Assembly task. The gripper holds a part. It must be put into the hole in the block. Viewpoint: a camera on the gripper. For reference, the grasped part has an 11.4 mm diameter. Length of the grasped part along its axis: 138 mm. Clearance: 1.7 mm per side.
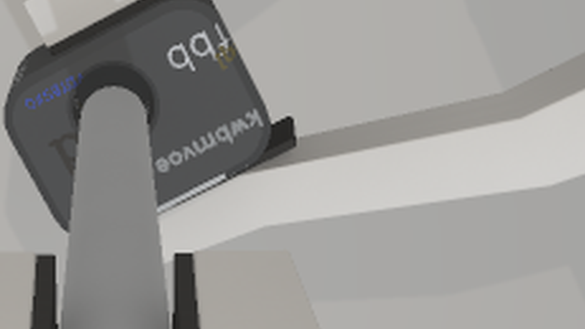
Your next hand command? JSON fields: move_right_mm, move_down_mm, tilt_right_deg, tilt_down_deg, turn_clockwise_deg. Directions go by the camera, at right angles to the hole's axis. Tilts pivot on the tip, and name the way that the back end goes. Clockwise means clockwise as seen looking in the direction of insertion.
{"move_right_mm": 0.0, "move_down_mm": 0.0, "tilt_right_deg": 0, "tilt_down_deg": 0, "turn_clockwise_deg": 0}

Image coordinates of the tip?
(113, 119)

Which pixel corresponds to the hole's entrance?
(113, 107)

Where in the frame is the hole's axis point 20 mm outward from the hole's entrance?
(113, 128)

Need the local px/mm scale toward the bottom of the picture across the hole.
5.6

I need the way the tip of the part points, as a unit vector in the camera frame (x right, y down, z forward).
[0.00, -0.34, 0.94]

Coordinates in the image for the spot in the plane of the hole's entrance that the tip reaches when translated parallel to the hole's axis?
(113, 107)

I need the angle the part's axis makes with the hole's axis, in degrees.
0.0°
